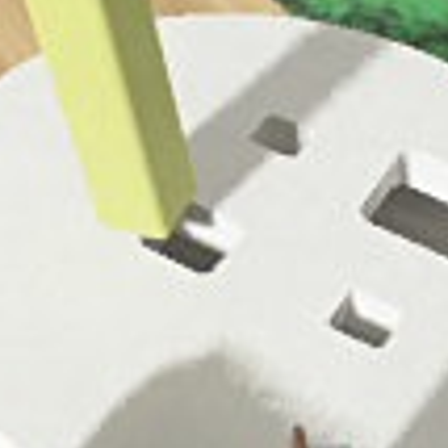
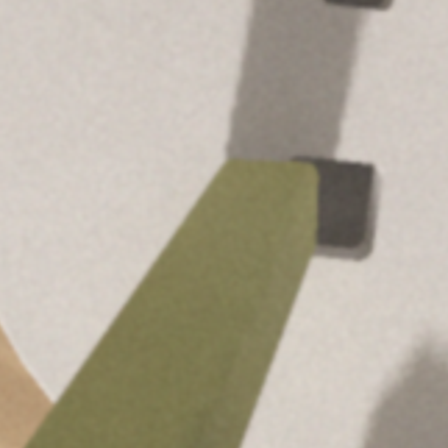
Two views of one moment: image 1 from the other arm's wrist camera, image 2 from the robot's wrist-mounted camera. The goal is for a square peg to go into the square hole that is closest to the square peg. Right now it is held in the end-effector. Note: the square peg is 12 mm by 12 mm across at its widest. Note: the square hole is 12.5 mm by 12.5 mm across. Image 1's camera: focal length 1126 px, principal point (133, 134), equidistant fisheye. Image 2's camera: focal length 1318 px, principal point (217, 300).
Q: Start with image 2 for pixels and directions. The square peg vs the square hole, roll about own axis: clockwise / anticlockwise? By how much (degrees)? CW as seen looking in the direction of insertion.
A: Anticlockwise, 6 degrees

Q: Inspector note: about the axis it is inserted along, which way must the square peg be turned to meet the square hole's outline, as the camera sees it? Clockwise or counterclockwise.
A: clockwise

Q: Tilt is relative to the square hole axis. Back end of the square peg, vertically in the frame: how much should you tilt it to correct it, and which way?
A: 7°, up

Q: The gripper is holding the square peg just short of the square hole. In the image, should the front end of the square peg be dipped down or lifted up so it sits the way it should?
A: down

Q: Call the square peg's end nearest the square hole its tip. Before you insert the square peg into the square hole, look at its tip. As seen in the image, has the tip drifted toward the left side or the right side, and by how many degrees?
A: The right side, 13 degrees

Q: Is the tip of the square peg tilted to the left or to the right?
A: The tip is tilted to the right.
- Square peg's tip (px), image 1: (148, 206)
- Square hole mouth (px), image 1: (192, 235)
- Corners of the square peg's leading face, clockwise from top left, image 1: (131, 172), (200, 185), (166, 242), (95, 226)
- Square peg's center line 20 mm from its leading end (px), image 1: (118, 104)
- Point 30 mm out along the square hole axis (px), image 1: (210, 73)
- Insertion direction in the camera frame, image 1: [-0.05, 0.77, 0.64]
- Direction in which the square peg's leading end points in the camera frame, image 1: [0.21, 0.75, 0.63]
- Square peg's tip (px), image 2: (268, 207)
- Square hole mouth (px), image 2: (329, 208)
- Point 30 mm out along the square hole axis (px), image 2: (364, 259)
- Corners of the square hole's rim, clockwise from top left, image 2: (285, 153), (385, 164), (371, 262), (273, 252)
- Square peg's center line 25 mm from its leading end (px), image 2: (232, 277)
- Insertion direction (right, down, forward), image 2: [-0.04, -0.24, 0.97]
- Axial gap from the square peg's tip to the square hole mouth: 2.0 mm
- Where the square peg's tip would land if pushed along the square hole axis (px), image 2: (267, 204)
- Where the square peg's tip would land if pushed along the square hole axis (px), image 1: (147, 215)

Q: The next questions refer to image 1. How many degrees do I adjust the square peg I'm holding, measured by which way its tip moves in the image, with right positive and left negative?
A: -15°

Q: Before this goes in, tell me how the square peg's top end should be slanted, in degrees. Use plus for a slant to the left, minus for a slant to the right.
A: -15°

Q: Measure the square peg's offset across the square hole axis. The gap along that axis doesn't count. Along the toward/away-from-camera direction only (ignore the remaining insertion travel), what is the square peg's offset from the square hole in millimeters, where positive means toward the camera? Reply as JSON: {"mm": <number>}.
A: {"mm": -3.4}

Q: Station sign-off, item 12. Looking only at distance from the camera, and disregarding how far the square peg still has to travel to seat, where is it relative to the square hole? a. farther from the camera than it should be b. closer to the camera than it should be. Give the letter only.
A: a
